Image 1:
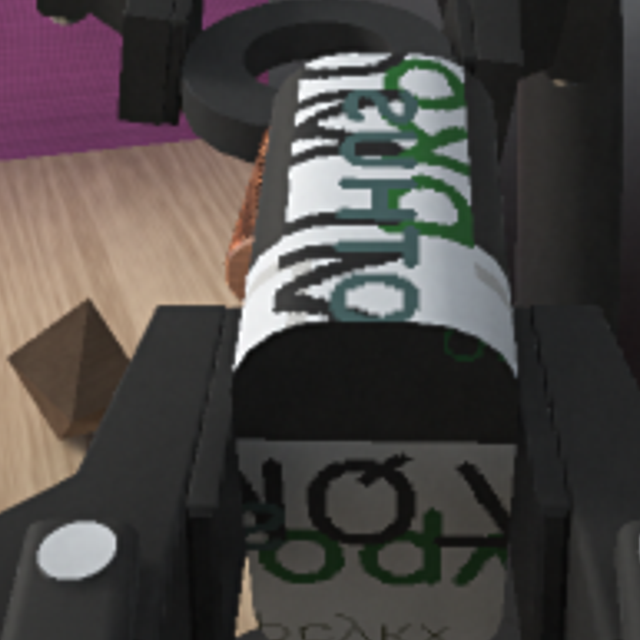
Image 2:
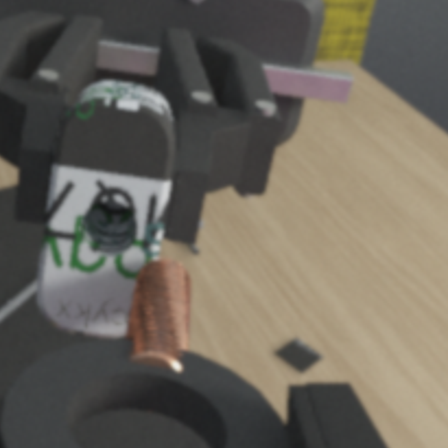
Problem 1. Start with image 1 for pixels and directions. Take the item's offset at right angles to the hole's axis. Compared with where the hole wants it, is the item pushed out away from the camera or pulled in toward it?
Pushed out
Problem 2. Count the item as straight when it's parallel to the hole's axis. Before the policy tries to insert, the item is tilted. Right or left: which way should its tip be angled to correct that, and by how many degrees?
Right, 3.8 degrees
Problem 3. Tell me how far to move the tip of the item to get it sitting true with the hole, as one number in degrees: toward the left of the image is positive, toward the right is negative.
-3.8°
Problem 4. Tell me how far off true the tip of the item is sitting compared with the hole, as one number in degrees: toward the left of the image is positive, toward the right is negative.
3.8°
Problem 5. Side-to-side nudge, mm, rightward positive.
10.1 mm
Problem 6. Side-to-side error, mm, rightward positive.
-10.1 mm
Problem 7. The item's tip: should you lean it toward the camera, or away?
away
